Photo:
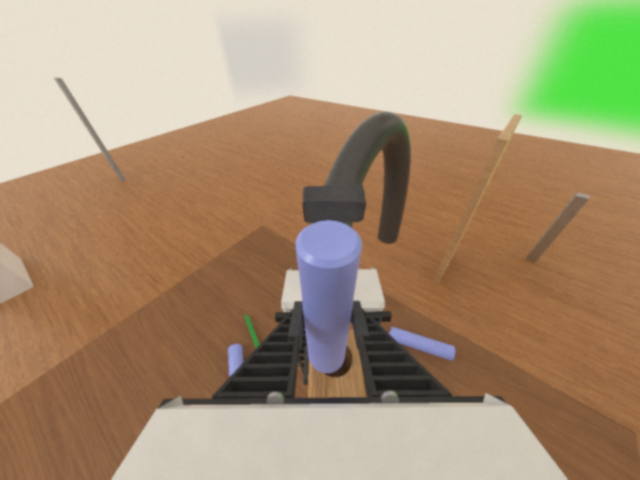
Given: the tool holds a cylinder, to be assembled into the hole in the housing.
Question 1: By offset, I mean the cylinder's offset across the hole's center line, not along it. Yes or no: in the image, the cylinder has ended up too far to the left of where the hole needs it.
Yes
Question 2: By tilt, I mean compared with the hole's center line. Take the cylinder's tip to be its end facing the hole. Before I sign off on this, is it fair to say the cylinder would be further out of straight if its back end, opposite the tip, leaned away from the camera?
Yes
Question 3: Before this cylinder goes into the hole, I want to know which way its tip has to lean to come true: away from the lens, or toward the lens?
Away from the lens
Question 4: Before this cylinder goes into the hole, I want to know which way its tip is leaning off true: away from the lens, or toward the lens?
Toward the lens
